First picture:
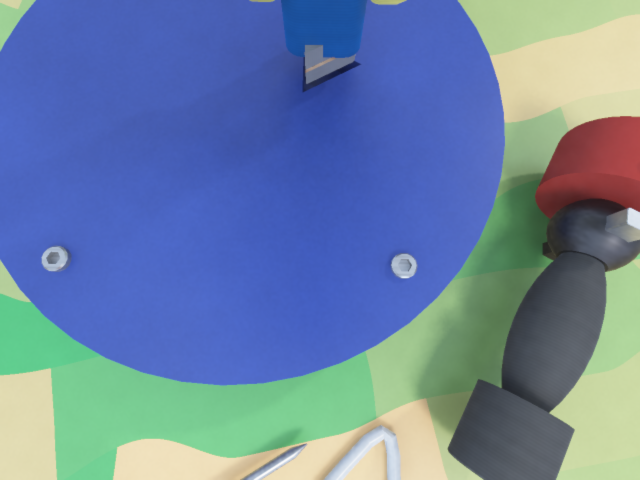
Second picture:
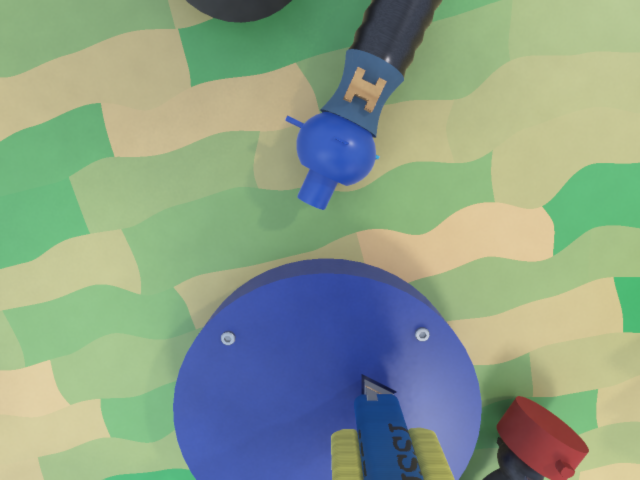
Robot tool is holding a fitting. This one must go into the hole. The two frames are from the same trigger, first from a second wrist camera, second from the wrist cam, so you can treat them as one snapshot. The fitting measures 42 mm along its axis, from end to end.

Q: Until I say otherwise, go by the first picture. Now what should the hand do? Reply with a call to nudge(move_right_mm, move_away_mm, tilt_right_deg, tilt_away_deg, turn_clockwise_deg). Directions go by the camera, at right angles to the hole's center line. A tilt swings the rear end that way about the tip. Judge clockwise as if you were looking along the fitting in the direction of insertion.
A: nudge(0.0, 0.0, 0, 0, 0)
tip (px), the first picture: (322, 61)
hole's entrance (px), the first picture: (322, 63)
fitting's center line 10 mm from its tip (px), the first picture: (323, 20)
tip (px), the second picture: (373, 393)
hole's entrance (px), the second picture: (373, 392)
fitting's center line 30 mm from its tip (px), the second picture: (391, 470)
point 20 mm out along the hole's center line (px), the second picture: (383, 438)
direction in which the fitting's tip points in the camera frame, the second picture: [0.01, -0.21, 0.98]
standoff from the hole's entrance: 0.6 mm
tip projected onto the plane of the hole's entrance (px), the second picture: (373, 392)
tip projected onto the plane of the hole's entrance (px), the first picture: (322, 63)
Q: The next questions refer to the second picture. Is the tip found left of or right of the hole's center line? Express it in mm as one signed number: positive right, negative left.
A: 0.0
